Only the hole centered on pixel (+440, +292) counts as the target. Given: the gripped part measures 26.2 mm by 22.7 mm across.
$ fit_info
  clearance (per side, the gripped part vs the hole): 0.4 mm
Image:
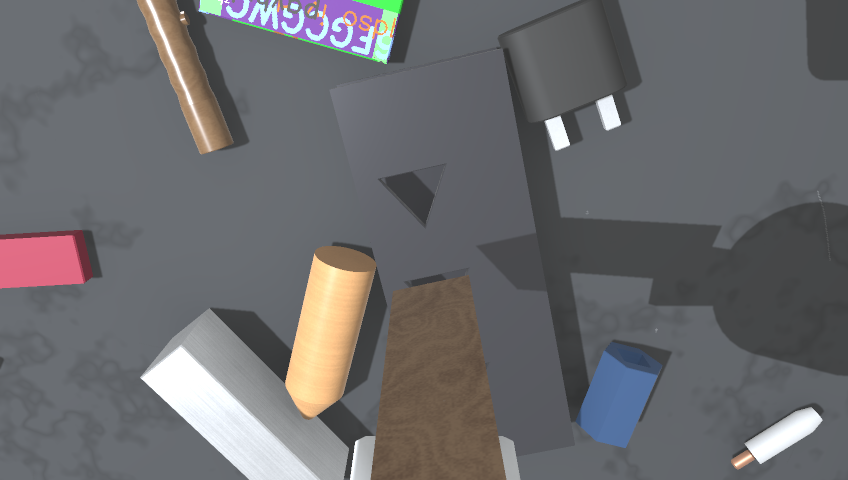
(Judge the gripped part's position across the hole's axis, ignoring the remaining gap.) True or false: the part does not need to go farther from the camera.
False

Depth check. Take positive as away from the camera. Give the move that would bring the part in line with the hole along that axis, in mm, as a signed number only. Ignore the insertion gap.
+18.6

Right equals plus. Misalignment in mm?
-2.2 mm
